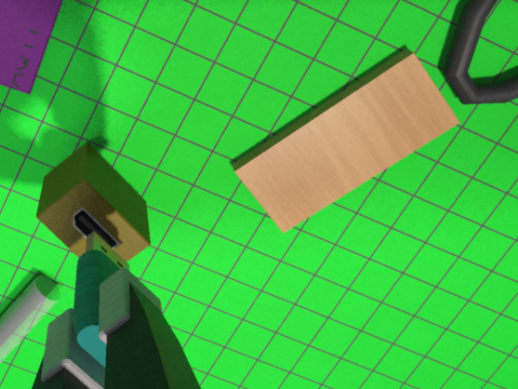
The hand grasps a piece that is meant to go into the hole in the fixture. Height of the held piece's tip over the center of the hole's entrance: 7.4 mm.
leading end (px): (105, 252)
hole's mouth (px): (93, 231)
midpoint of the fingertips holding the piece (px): (103, 312)
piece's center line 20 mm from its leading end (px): (105, 302)
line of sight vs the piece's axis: 35 deg
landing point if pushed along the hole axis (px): (105, 236)
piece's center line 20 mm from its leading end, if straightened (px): (105, 302)
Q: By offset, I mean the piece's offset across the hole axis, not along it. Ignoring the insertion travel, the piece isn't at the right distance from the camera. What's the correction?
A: Bring it closer to the camera.
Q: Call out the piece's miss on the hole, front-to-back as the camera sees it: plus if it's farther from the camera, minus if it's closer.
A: +1.5 mm
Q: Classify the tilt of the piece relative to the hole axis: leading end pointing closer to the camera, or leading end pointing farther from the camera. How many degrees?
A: 0 deg
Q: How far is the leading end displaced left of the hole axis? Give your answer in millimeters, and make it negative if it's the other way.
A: -3.4
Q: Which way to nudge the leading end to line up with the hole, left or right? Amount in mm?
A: 3.4 mm left
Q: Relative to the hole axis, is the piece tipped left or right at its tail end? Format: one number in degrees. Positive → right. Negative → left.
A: 0
